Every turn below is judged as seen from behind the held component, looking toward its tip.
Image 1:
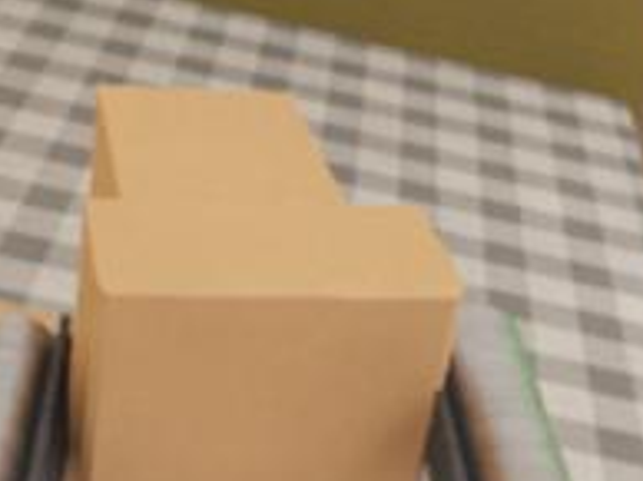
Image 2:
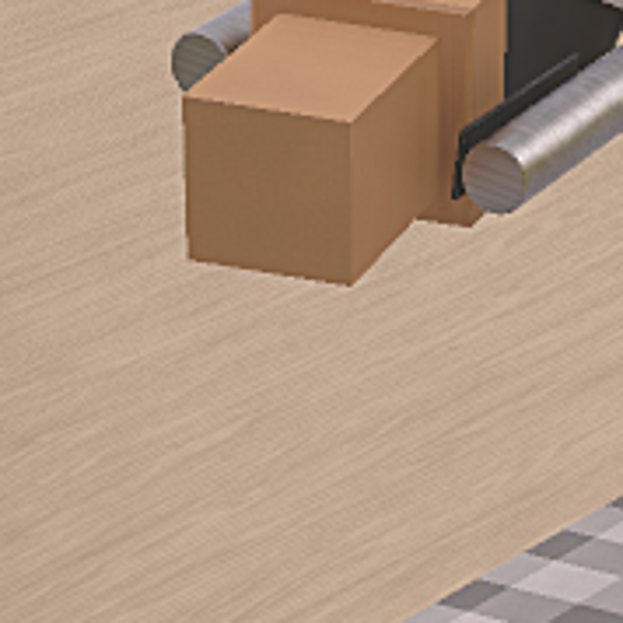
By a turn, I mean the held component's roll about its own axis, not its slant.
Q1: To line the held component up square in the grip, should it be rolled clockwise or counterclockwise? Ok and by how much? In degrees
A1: counterclockwise, 8°
